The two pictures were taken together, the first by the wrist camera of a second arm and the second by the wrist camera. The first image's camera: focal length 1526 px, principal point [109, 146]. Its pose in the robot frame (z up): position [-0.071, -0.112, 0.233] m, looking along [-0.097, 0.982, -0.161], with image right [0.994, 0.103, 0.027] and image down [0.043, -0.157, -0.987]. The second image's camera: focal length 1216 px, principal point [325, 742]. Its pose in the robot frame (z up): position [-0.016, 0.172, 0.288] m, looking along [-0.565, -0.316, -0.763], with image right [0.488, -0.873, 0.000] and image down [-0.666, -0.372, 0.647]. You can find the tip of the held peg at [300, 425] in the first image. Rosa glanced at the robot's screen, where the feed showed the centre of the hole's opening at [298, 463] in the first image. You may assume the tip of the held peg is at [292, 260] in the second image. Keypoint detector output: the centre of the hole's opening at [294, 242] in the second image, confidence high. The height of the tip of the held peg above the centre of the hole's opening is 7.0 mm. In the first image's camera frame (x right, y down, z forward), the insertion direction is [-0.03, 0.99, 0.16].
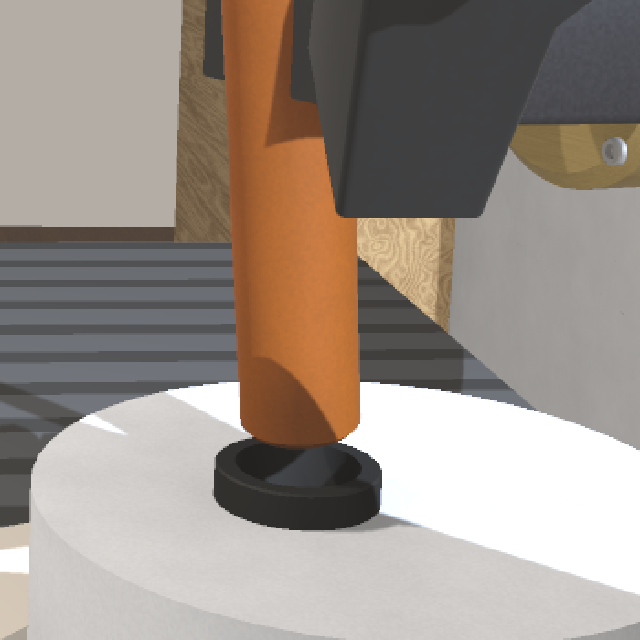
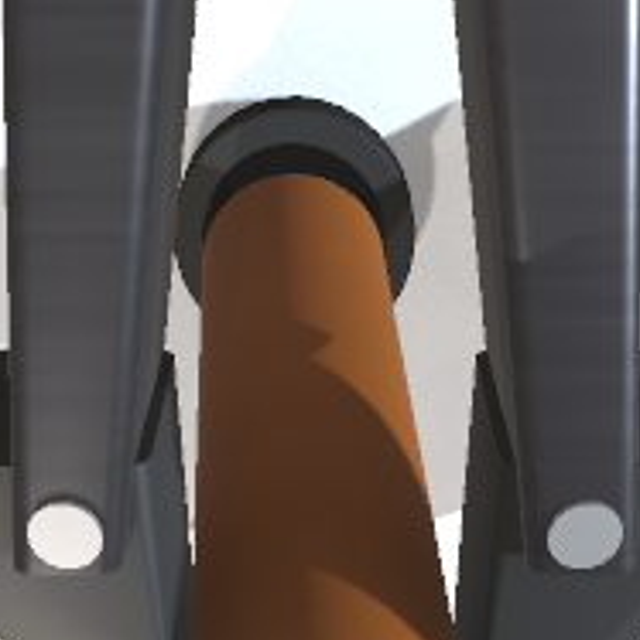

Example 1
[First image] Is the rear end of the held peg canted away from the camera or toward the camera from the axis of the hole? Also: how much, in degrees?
toward, 6°

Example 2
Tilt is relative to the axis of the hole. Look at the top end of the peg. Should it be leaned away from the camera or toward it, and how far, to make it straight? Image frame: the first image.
Away from the camera, 6 degrees
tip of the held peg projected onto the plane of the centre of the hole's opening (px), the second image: [293, 241]
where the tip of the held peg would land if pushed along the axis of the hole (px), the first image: [298, 463]
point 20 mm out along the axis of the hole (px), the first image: [303, 355]

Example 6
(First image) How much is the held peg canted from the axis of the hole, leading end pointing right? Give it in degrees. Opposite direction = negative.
+4

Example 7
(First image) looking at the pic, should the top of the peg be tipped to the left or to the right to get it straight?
right
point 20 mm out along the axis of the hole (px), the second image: [290, 301]
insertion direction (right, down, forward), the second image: [0.00, -0.65, 0.76]
